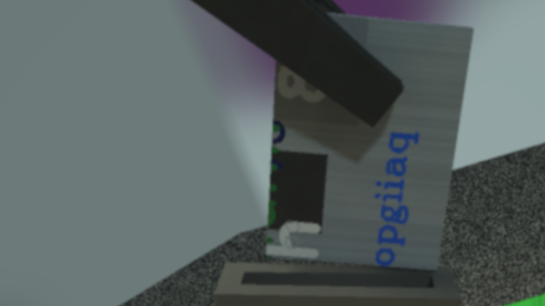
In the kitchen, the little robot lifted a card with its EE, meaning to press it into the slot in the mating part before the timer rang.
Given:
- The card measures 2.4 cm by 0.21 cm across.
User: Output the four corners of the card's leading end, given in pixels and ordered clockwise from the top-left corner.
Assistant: [267, 253], [434, 266], [436, 271], [265, 258]
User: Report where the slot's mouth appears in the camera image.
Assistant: [338, 279]
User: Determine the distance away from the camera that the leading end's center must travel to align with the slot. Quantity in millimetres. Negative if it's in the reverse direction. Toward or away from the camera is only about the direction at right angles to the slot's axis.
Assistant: -3.8
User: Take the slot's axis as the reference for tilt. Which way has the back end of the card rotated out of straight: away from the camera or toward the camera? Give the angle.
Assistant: Away from the camera, 3°
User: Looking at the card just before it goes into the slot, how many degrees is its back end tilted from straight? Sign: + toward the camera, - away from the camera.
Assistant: -3°
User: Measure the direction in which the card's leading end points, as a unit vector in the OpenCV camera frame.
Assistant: [-0.09, 0.91, 0.41]
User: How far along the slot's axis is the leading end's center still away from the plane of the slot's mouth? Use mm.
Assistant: 1.0 mm
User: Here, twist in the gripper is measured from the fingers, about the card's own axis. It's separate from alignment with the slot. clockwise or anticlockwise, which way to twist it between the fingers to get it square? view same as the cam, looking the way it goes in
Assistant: clockwise
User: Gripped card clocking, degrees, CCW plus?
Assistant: +6°
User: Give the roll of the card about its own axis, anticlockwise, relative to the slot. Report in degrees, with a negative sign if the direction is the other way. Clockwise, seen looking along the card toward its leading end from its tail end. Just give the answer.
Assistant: 1
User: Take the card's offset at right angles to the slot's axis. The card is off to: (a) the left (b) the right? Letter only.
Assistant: b
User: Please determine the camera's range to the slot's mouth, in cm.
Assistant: 10.0 cm
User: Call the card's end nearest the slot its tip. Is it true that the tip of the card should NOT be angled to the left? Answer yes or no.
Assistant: yes
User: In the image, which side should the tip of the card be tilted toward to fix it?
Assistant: Right
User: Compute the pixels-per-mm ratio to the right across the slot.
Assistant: 7.3
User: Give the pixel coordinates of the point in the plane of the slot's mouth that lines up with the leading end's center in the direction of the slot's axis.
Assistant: [351, 269]
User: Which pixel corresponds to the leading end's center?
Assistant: [351, 262]
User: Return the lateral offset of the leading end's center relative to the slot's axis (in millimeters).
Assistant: 4.2 mm
